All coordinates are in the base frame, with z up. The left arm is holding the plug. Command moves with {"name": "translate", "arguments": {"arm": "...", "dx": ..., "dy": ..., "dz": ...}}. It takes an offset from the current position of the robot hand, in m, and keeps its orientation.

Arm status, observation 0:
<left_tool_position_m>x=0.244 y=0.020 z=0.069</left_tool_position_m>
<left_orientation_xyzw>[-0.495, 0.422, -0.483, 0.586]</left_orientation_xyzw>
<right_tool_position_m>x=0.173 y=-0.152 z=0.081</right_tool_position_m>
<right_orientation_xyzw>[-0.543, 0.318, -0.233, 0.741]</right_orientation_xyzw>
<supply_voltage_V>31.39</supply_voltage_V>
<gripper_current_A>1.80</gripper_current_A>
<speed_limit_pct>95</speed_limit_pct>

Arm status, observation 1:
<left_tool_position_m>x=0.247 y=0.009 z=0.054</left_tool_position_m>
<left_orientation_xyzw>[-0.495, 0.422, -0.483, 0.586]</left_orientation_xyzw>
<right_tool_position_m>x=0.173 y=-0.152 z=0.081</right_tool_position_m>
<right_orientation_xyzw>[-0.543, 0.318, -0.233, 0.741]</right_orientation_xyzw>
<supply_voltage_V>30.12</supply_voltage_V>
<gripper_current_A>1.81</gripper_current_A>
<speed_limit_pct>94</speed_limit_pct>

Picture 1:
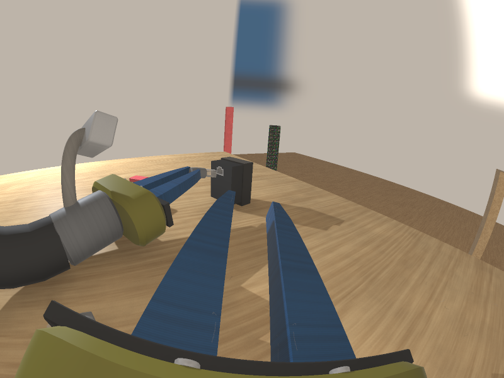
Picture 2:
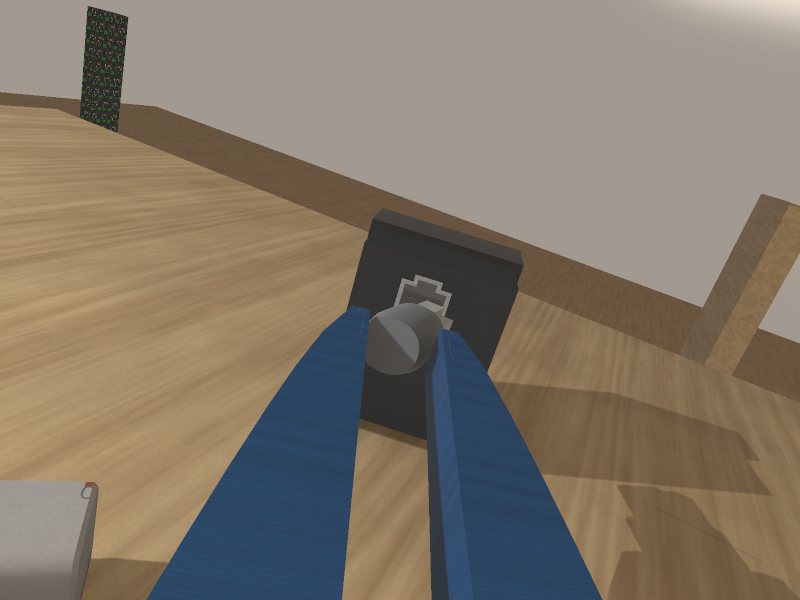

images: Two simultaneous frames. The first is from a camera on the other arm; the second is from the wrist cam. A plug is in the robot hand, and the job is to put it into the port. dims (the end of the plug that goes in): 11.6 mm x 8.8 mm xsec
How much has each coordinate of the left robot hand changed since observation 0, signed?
x=0.003 y=-0.011 z=-0.015

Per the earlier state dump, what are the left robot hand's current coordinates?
x=0.247 y=0.009 z=0.054
